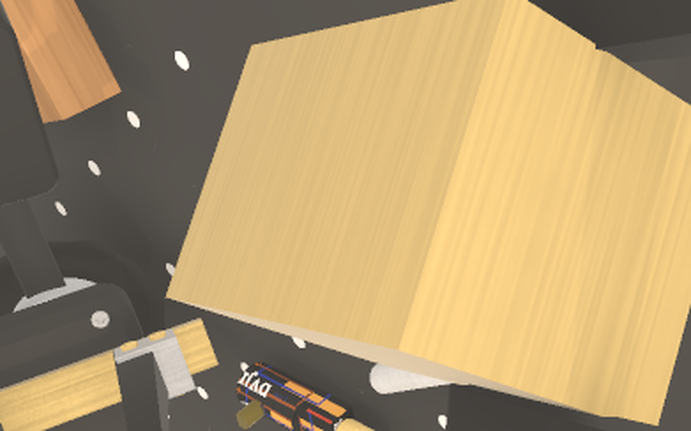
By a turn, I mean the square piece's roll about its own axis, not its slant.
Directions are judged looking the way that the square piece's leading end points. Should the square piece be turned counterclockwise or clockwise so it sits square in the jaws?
counterclockwise

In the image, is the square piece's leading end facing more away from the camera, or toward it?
away

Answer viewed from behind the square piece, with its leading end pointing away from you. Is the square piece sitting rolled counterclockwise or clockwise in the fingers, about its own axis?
clockwise

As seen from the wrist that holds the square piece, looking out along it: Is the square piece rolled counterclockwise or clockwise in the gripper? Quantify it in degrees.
15.4 degrees clockwise
